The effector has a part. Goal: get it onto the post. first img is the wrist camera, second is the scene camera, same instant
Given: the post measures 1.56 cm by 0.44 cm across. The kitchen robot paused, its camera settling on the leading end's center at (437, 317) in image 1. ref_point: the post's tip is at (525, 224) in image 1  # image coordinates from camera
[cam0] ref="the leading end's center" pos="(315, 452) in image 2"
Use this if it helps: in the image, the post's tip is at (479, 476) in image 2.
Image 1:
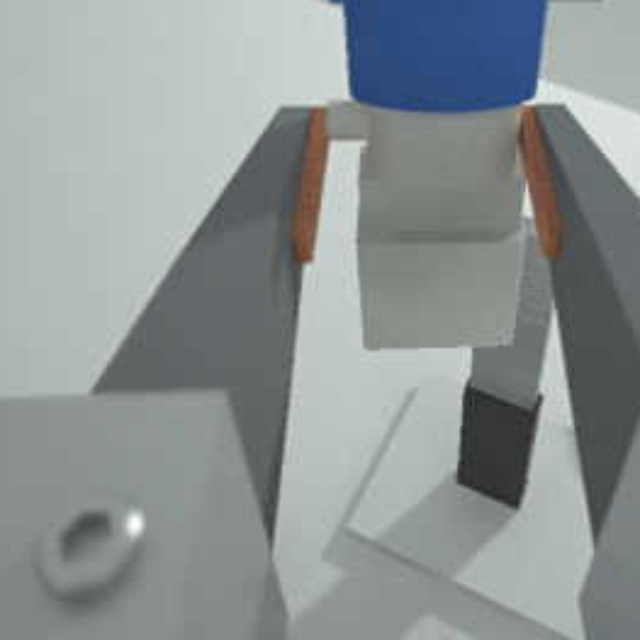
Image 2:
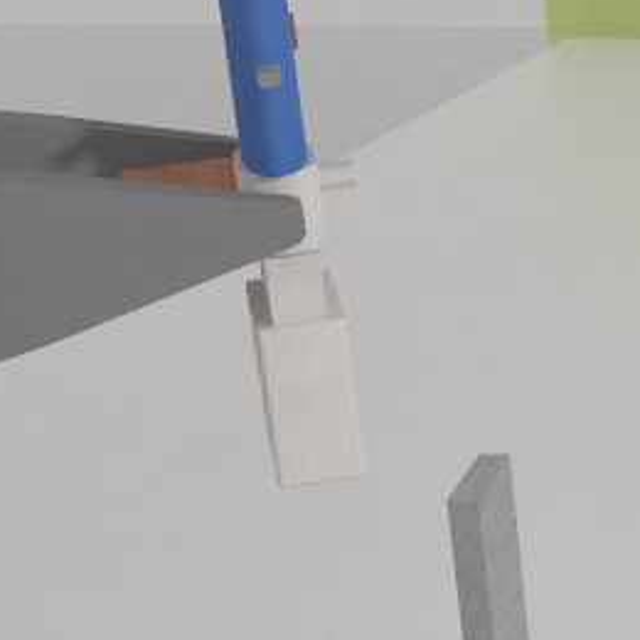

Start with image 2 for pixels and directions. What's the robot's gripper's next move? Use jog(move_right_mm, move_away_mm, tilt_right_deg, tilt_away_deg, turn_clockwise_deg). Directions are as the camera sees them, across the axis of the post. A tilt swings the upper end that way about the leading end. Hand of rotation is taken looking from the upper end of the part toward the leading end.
jog(22.2, -15.6, 0, 0, 26)

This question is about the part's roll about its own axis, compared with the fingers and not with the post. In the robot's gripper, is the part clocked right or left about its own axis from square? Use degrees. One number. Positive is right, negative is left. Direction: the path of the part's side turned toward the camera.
0
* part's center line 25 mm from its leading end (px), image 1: (440, 203)
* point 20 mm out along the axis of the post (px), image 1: (536, 141)
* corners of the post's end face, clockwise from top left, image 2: (479, 453), (509, 454), (478, 500), (446, 500)
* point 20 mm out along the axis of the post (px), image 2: (464, 340)
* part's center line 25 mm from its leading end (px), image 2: (292, 287)
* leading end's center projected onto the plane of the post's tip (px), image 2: (315, 455)
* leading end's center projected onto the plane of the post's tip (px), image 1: (437, 318)
